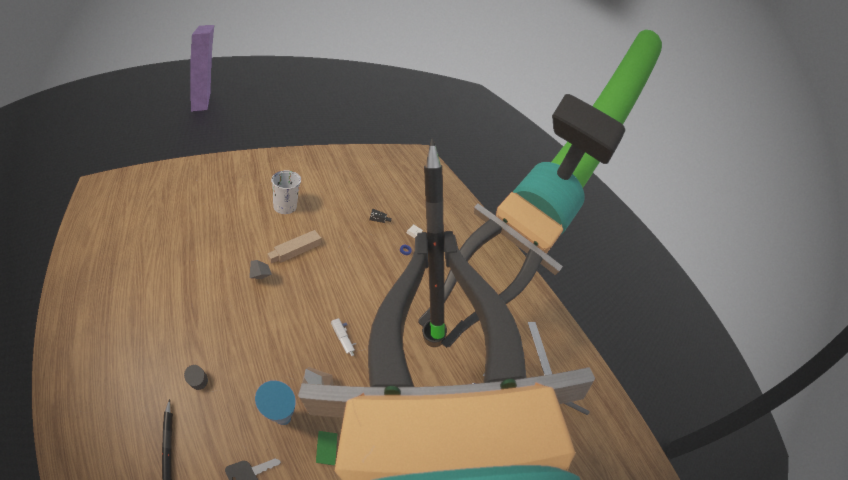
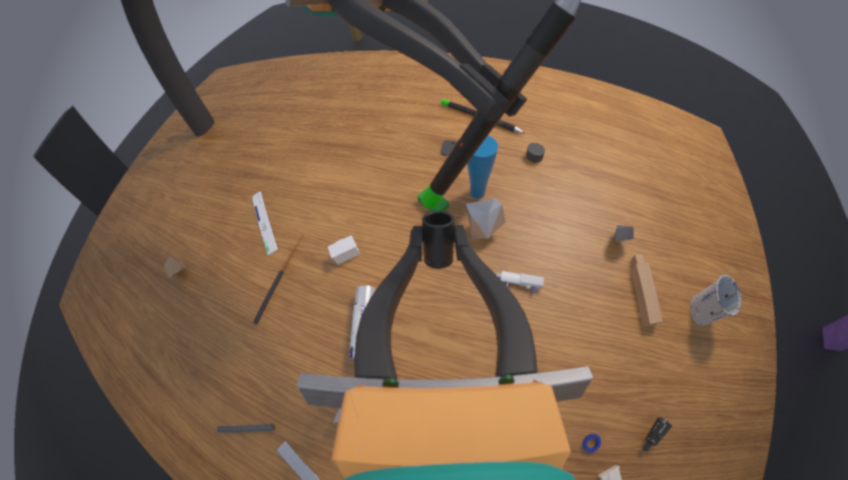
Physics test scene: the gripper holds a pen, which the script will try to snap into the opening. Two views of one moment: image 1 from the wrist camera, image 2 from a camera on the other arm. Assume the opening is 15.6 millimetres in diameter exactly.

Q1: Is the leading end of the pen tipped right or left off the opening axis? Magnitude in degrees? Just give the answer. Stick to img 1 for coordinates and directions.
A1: 1 degree right
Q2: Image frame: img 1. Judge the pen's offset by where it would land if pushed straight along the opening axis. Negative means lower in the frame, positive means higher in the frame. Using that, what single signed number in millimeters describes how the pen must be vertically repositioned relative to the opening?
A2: +5.4 mm
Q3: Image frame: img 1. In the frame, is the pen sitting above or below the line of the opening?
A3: Below
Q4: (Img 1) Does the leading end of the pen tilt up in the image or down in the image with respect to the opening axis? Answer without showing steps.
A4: Down
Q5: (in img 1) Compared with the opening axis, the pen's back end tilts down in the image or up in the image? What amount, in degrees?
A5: 35 degrees up
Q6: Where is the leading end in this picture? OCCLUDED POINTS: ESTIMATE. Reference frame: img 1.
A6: (437, 334)
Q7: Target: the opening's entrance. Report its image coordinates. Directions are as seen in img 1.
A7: (434, 330)
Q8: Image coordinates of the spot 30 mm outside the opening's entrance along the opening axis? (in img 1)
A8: (434, 322)
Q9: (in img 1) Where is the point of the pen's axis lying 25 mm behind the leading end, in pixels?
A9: (437, 309)
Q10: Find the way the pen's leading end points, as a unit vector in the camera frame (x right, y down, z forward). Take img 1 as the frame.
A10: [0.04, 0.89, 0.46]
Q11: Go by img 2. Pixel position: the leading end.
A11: (428, 202)
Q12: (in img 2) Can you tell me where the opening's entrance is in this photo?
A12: (438, 218)
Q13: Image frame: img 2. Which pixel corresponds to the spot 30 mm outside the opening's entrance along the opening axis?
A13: (437, 170)
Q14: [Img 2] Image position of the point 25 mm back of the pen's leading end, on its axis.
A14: (446, 175)
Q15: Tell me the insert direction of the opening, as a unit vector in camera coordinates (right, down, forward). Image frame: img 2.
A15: [0.03, 0.83, 0.55]
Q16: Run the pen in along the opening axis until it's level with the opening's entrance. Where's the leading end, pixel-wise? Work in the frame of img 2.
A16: (428, 216)
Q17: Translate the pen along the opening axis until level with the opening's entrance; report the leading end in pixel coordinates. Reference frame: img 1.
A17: (437, 336)
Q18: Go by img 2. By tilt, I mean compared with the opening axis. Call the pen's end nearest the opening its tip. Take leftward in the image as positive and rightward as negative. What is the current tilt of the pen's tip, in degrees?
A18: 24°
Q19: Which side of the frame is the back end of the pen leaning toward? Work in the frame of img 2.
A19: Right
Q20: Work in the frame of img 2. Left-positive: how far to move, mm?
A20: -5.5 mm
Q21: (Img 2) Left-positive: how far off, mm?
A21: 5.5 mm
